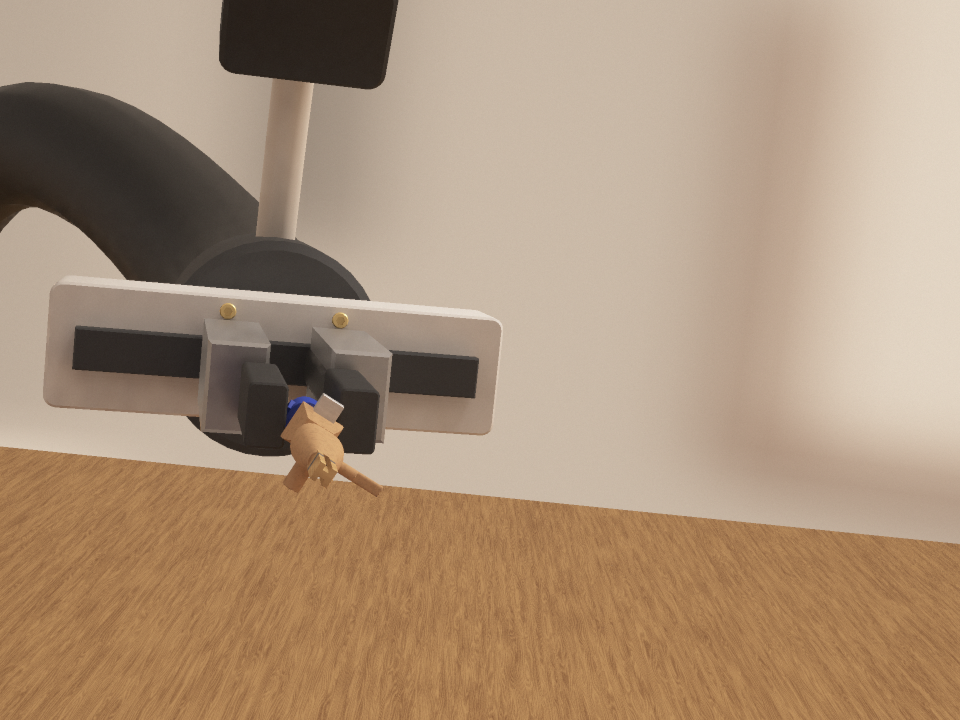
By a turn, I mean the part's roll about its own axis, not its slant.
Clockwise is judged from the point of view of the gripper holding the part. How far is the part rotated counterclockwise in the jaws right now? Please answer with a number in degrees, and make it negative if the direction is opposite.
28.1
